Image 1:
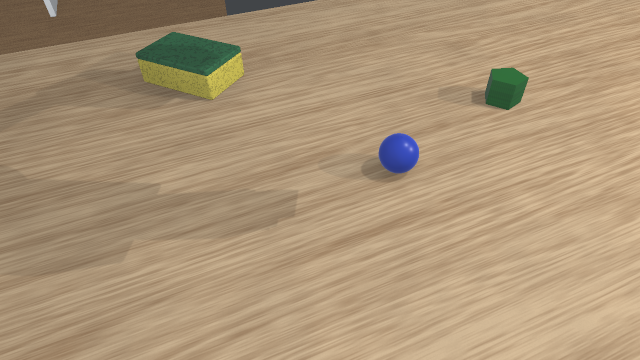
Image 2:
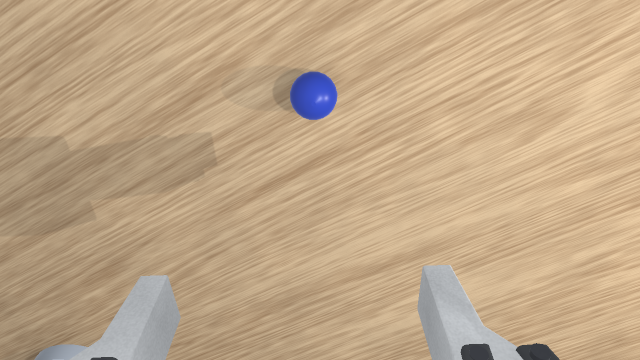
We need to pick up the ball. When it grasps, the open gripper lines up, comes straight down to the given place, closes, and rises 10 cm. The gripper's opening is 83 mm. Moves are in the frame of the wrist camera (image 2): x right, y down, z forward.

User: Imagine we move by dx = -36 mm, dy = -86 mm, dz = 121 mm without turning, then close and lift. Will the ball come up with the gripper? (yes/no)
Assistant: no

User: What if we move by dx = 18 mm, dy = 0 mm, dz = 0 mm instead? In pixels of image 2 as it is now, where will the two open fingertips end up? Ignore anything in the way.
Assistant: [226, 298] and [471, 289]

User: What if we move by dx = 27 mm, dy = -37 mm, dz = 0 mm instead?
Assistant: [253, 187] and [498, 177]

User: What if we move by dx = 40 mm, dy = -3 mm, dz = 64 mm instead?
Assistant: [301, 252] and [467, 246]
